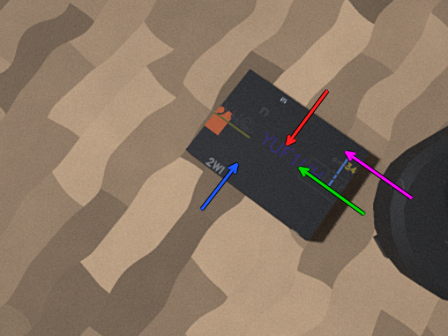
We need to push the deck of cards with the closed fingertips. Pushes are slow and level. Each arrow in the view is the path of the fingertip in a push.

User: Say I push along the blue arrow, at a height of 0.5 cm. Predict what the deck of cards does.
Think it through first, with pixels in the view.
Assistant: The push goes from (202, 208) to (236, 164).
In the view, it goes mostly up.
The center of mass is at (277, 153).
The push's line passes left of the center of mass.
Pushing up, left of the center of mass, turns it clockwise.
Answer: It slides, and turns clockwise by about 15° (seen from above).
